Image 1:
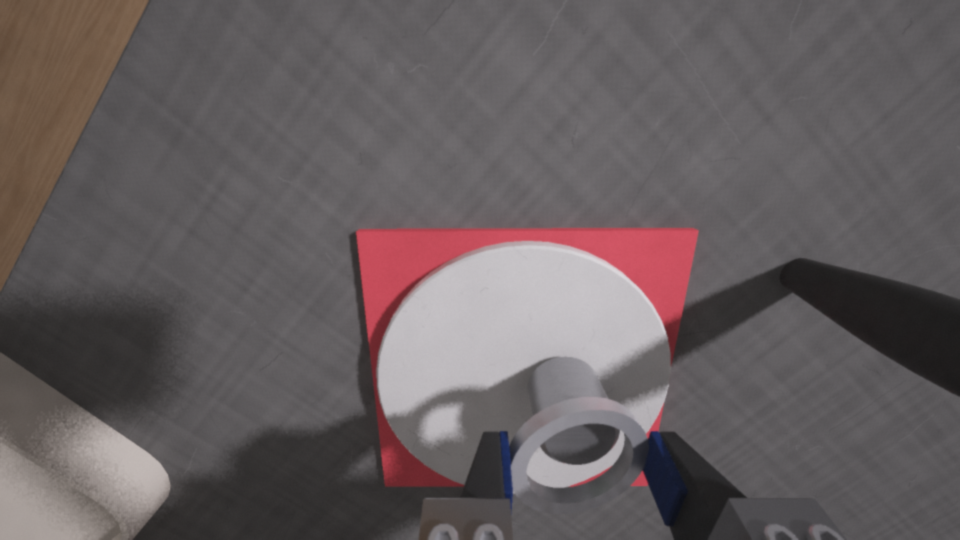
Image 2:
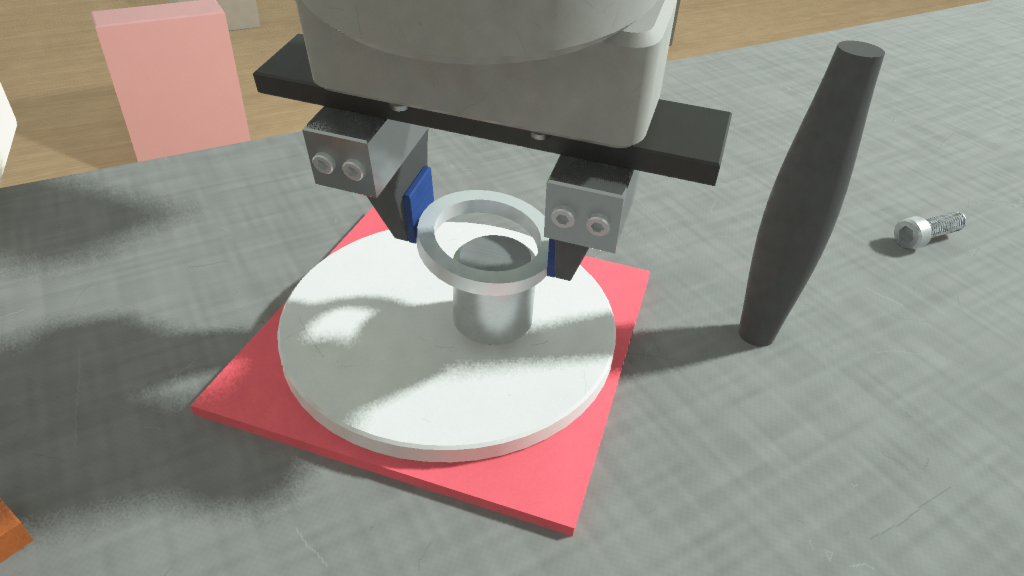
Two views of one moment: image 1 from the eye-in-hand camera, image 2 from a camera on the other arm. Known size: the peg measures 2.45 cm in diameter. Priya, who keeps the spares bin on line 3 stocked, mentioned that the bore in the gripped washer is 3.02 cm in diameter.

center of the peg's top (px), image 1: [580, 438]
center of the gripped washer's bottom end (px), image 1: [573, 450]
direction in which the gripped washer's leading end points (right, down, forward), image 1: [-0.13, -0.40, 0.91]
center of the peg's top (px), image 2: [495, 255]
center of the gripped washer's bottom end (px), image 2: [485, 246]
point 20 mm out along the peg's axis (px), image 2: [498, 195]
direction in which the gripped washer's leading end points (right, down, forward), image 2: [-0.16, 0.70, 0.70]
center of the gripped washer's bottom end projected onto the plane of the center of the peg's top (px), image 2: [485, 256]
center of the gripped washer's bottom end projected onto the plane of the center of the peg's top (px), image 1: [571, 441]

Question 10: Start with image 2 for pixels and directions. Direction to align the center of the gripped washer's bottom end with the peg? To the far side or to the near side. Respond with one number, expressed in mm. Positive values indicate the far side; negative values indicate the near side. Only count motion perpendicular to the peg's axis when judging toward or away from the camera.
0

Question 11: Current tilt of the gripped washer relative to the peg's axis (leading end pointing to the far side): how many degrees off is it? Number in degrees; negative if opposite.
6

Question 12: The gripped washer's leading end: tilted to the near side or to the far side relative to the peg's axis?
far side
